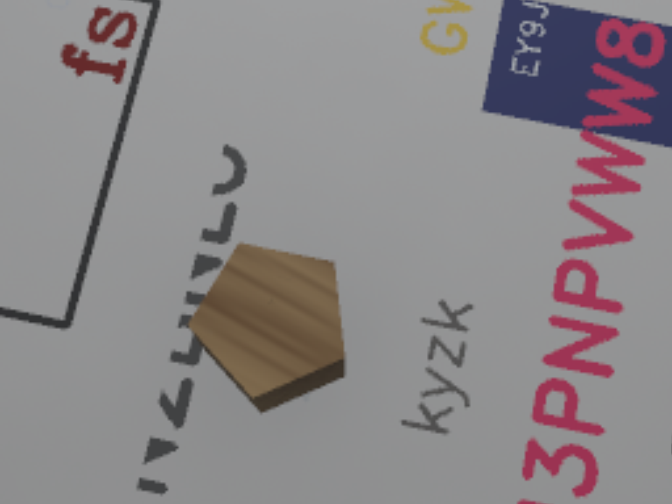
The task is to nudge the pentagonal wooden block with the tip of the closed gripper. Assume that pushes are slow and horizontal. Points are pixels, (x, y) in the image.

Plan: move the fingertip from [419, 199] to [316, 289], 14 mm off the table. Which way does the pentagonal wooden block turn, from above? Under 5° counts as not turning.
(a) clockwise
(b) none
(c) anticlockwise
b
